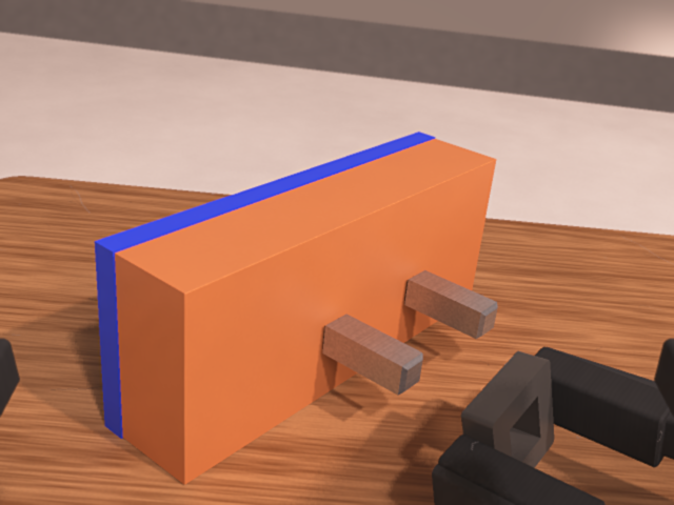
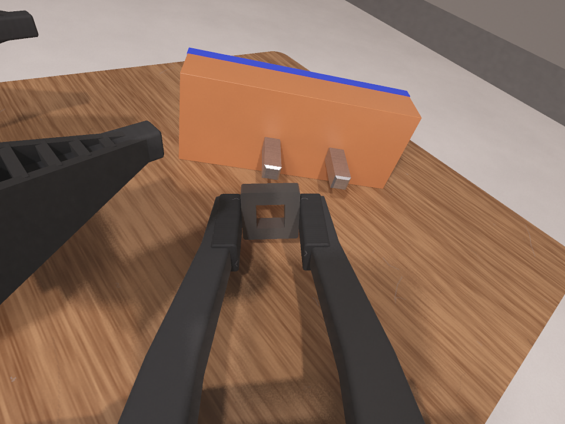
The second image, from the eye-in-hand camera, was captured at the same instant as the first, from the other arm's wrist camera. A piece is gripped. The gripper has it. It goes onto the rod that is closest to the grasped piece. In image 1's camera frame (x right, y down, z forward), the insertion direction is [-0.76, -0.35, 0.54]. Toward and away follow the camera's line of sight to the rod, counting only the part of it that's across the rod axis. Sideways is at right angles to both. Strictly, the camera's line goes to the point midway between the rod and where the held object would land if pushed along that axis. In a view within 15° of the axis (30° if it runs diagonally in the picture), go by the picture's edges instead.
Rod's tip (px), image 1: [413, 375]
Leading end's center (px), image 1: [494, 422]
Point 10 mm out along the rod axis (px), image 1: [451, 395]
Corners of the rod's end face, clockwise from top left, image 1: [407, 370], [423, 359], [419, 381], [404, 392]
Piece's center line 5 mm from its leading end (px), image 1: [516, 430]
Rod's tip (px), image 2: [271, 173]
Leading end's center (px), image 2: [270, 206]
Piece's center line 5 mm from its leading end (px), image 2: [270, 213]
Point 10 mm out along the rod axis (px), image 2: [271, 188]
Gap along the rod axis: 21.3 mm
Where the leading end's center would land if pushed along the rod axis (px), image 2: [269, 173]
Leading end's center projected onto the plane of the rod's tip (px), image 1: [411, 377]
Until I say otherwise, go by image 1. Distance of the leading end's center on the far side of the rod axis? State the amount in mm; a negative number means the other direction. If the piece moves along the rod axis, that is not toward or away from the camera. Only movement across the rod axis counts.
-0.5
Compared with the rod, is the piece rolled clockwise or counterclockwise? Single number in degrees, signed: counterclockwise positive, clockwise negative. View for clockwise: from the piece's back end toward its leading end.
11
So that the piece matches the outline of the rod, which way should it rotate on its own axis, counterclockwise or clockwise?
Clockwise
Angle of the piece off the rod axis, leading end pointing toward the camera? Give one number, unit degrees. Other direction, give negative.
-7
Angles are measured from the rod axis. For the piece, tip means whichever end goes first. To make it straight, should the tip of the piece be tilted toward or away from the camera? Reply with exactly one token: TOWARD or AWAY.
TOWARD
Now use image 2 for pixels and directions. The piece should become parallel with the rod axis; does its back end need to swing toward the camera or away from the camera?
Away
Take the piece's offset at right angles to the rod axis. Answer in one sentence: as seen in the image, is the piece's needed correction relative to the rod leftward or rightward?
Its needed correction is rightward.
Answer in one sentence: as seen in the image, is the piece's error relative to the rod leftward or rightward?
Its error is leftward.
